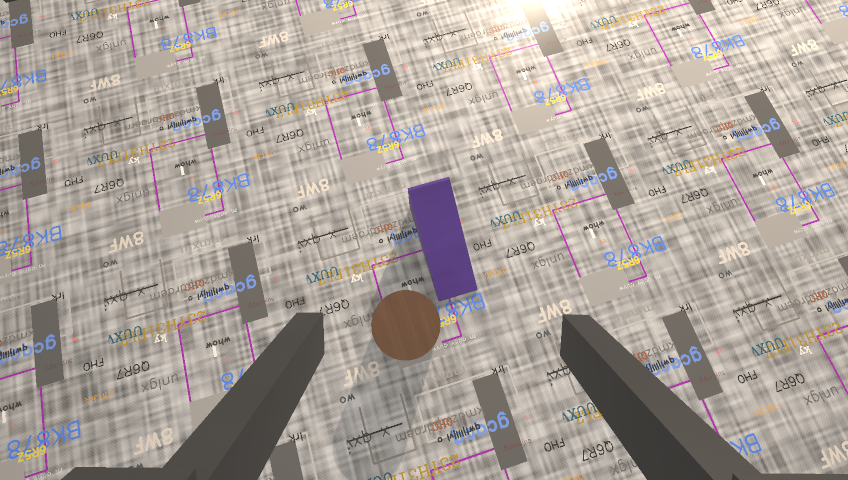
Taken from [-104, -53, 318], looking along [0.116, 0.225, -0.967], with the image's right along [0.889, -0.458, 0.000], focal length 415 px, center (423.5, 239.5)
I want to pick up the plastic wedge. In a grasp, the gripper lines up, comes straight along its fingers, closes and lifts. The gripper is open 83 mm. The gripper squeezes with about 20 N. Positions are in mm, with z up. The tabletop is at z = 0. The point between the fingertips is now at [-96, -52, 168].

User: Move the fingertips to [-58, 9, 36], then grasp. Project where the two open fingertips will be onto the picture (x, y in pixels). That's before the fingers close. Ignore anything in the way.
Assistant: [382, 236] and [500, 237]

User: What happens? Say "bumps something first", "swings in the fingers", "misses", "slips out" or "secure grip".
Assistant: misses

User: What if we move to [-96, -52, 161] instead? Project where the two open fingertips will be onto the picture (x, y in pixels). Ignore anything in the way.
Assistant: [329, 333] and [553, 335]

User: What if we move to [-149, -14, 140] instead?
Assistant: [188, 311] and [384, 313]
